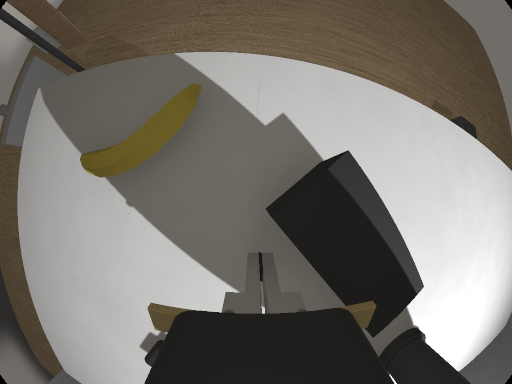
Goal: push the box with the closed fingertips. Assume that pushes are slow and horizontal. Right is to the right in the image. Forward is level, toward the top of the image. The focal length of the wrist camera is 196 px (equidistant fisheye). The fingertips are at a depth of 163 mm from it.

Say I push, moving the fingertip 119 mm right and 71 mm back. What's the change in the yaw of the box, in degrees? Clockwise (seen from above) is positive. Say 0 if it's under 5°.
-12
